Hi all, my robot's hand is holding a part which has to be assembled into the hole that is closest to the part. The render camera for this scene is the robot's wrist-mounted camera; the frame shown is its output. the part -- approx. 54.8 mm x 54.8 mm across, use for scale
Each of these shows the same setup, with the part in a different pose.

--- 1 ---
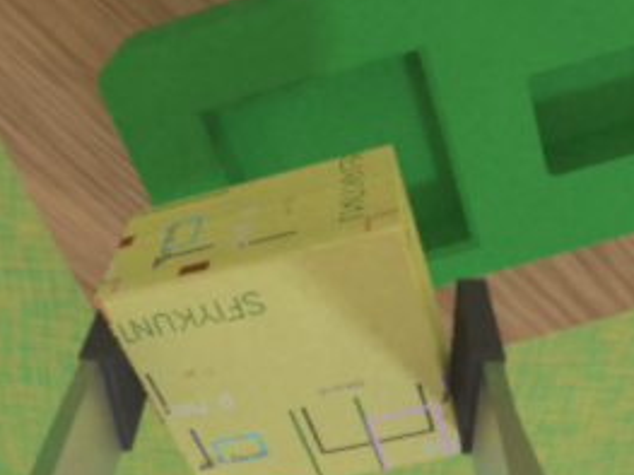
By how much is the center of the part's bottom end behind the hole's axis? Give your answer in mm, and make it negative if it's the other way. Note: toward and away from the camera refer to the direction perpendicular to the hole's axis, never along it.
1.5
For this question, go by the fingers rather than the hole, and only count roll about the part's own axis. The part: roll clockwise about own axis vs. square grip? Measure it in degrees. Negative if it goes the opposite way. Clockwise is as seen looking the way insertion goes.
-16
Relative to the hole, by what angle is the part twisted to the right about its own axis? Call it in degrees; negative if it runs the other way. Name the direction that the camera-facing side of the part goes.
1
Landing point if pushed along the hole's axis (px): (307, 187)
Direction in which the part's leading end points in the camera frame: [0.00, -0.47, 0.88]

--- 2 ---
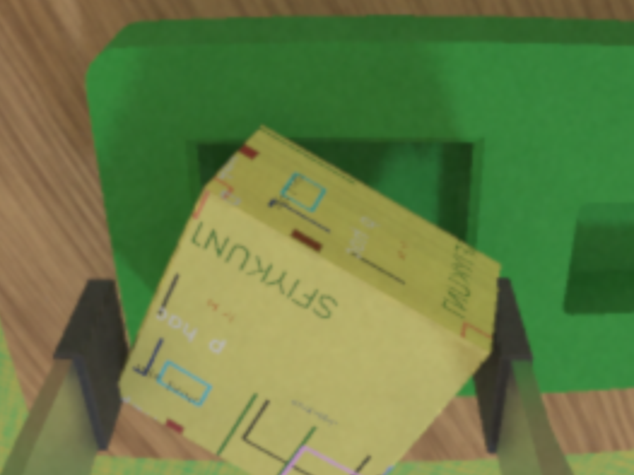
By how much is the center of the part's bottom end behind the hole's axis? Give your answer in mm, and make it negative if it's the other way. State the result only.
1.6
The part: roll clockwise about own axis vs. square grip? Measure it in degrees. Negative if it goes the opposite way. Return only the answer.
28
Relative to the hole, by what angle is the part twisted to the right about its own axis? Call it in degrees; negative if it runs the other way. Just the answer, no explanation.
28
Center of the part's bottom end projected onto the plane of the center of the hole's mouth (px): (323, 270)
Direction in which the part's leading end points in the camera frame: [0.22, -0.41, 0.88]

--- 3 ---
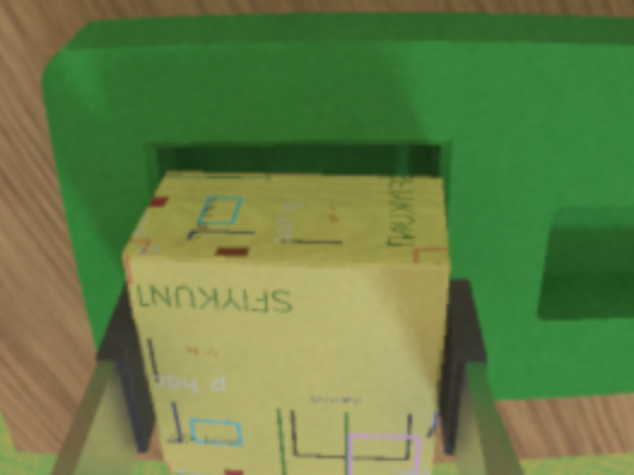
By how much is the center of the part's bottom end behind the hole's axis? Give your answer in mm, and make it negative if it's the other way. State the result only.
2.3
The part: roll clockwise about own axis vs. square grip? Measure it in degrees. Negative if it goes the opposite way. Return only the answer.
0
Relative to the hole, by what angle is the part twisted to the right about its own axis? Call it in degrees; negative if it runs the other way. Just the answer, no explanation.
0
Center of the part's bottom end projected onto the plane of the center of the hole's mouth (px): (307, 279)
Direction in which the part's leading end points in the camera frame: [0.06, -0.48, 0.87]

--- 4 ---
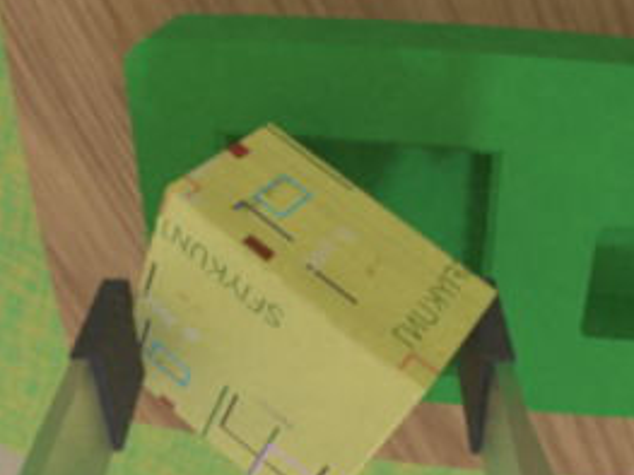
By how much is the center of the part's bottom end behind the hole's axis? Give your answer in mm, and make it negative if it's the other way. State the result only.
-0.6
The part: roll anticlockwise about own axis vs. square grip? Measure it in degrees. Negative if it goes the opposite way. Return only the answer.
-25
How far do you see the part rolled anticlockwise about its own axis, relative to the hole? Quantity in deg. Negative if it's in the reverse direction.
-25
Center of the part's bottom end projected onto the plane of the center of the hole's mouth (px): (344, 257)
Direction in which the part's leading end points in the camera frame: [0.51, -0.42, 0.75]

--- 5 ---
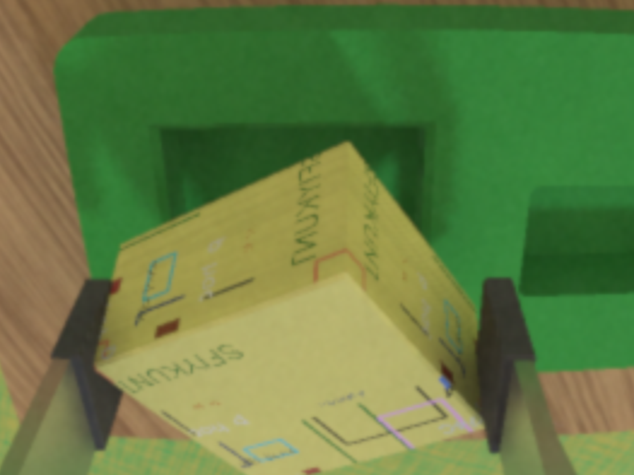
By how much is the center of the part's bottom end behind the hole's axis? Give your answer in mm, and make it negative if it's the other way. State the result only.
-2.9
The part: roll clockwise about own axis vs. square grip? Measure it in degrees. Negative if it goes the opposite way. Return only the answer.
-30
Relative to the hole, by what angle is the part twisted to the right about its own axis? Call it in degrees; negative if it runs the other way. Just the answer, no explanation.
-30
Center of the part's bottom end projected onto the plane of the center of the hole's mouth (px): (306, 236)
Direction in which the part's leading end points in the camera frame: [0.02, -0.69, 0.72]

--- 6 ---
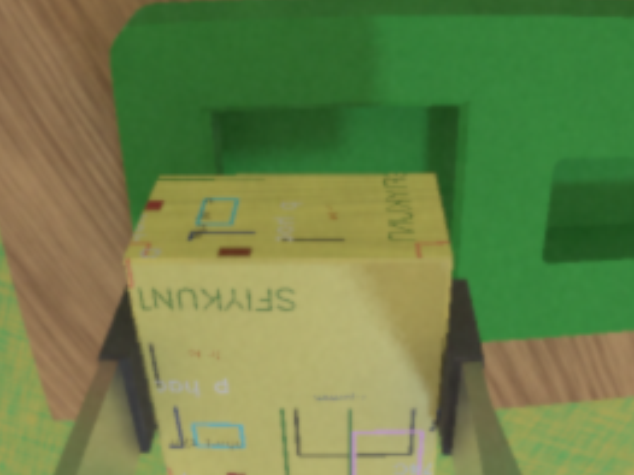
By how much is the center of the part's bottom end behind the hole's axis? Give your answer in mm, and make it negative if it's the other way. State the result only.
0.1
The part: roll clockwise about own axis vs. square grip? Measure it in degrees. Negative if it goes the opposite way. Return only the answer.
0
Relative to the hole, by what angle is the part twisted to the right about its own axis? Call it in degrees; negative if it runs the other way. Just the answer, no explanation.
0
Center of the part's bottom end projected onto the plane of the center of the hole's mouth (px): (300, 222)
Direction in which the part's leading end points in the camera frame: [0.00, -0.47, 0.88]

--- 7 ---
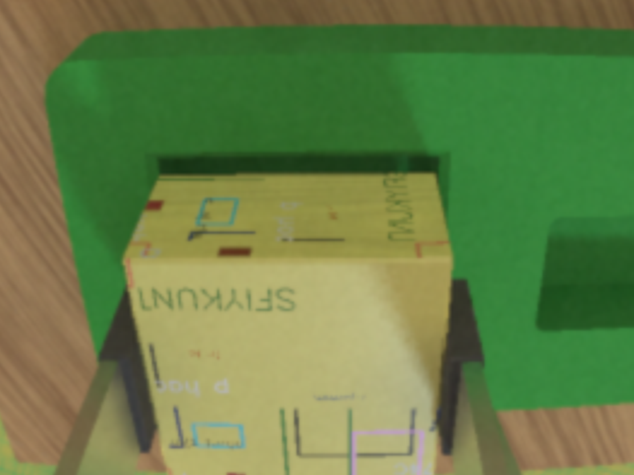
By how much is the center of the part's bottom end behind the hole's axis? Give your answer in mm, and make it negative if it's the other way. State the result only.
0.0
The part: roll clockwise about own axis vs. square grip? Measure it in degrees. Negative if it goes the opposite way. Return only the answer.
0
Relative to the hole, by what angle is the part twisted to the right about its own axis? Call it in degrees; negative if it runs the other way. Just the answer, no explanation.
0
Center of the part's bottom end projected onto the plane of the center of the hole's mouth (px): (301, 280)
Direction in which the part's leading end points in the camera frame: [0.00, -0.47, 0.88]

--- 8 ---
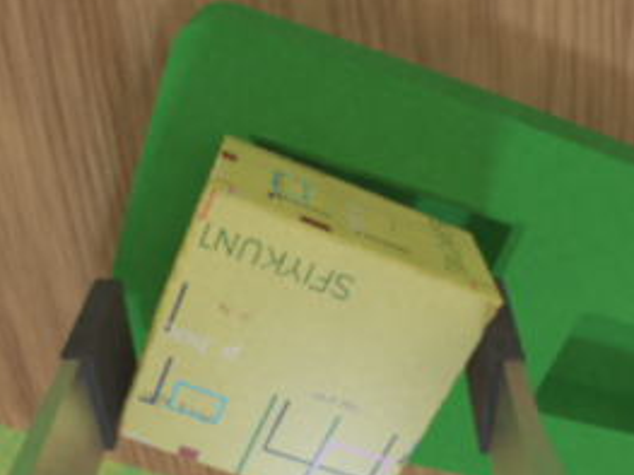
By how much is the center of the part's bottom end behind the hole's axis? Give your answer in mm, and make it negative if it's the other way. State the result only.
-3.3
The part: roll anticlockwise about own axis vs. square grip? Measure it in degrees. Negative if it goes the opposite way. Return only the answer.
-25
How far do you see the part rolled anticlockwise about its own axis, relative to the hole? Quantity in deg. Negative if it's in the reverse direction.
-5
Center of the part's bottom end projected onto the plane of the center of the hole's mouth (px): (300, 290)
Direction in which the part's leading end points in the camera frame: [-0.05, -0.35, 0.94]
